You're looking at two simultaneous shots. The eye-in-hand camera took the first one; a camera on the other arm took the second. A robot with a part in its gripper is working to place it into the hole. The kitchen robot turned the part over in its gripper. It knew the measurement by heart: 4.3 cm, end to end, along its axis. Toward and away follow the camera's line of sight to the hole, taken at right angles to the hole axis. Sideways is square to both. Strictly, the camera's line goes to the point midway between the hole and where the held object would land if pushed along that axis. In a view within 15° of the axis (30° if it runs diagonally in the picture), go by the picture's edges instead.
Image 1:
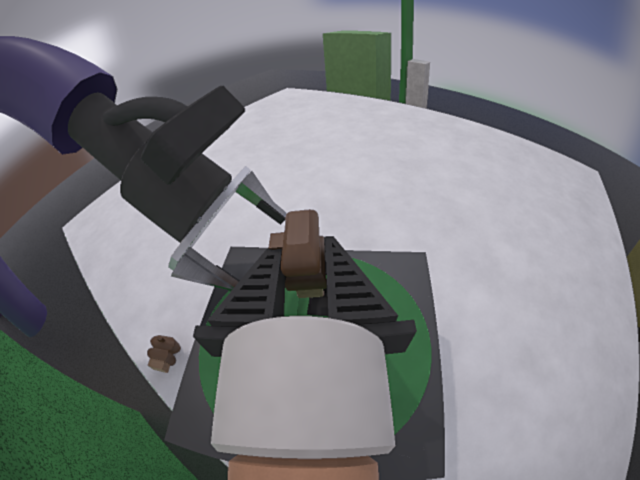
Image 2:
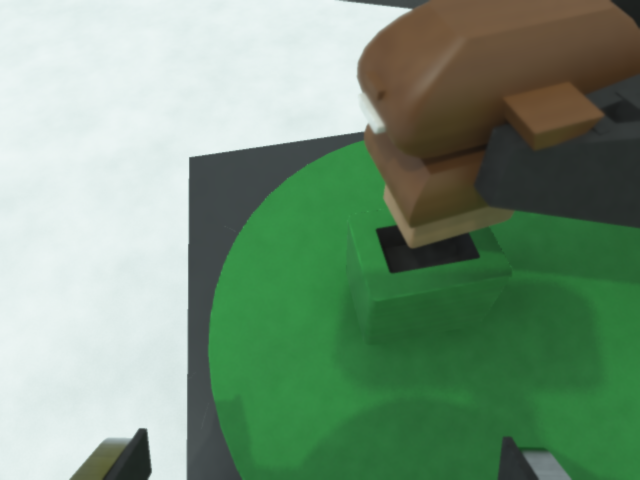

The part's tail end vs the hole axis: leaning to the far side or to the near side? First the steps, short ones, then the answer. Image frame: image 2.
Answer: Bottom at [444, 210]
30 mm back along its center line: [487, 92]
If it were straight, that would be at [484, 88]
The difference has a component of 3.0 px to the near side
At about 3.73 px/mm, that's 3.0 / 3.73 = 0.8 mm
Its tail end leans asin(0.8 / 30) = 2° that way, so its bottom points to the far side
Answer: near side
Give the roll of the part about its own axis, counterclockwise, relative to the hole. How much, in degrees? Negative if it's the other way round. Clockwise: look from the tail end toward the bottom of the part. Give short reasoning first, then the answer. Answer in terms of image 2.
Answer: Across its bottom, its midline runs from [397, 223] to [490, 197]
Matched to the hole, that would run from [394, 218] to [493, 202]
So it's rolled about 7° counterclockwise
Answer: 7
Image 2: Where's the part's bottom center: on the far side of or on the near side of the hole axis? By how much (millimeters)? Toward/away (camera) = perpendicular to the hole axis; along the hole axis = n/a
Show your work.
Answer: Image 2: bottom at [444, 210], hole at [426, 242]
Image 1: bottom at [310, 281], hole at [320, 299]
Let g be the gap along the axis, d the offset away from image 2's camera, and s the offset to the right in image 2
s ≈ 1.7 mm
In image 2 it looks 7.8 mm out along the axis: 0.61 g + 0.8 d - 0.01 s = 7.8
In image 1 it looks 11.2 mm out along the axis: 0.54 g - 0.6 d - 0.59 s = 11.2
Solving: g = 18.1 mm, d = -4.0 mm
Answer: 4.0 mm to the near side
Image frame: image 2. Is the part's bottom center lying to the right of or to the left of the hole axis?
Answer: right
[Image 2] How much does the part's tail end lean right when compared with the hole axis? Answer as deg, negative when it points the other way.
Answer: 1
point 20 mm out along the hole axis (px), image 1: [317, 280]
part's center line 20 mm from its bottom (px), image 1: [305, 259]
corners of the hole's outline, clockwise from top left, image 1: [311, 283], [333, 284], [330, 316], [306, 315]
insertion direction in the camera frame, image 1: [0.08, 0.70, 0.71]
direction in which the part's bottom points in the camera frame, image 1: [0.11, 0.69, 0.71]
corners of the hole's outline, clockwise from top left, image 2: [374, 228], [459, 214], [481, 258], [389, 274]
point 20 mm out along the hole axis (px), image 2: [442, 189]
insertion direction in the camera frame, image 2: [0.03, 0.59, 0.81]
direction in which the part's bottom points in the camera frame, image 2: [0.02, 0.56, 0.83]
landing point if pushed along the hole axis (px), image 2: [429, 256]
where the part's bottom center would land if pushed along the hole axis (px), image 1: [313, 298]
